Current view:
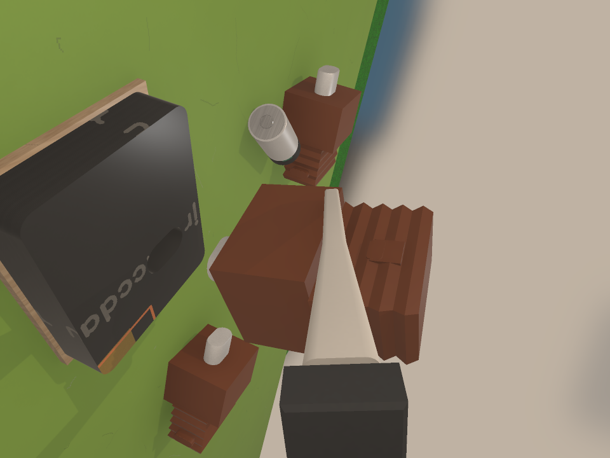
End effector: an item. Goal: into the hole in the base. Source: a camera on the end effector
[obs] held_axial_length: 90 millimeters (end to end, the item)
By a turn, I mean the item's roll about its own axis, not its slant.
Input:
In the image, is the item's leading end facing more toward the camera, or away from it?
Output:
Away
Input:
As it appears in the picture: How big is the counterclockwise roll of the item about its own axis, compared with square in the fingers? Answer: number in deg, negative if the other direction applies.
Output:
18.0
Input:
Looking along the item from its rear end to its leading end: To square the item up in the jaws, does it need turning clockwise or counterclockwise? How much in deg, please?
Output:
18.0 degrees clockwise
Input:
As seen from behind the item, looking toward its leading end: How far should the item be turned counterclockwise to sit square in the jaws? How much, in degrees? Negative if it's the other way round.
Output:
-18.0
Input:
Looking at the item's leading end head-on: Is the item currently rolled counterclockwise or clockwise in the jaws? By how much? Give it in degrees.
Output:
18.0 degrees clockwise
